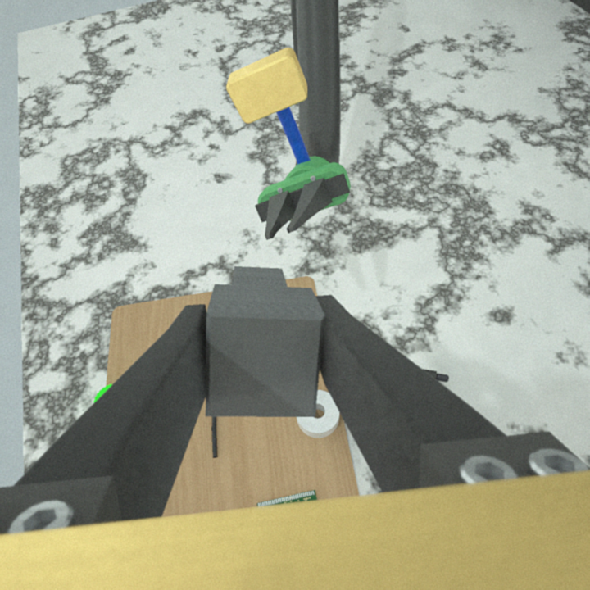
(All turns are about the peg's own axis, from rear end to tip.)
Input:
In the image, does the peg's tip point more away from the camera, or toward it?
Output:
Away
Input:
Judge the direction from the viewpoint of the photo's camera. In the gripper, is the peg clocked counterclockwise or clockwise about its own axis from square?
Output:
Clockwise
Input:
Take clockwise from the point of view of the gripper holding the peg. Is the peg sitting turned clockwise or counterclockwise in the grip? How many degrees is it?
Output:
Clockwise, 7°
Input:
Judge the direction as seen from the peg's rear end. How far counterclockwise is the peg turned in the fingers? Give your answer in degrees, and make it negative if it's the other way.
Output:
-7
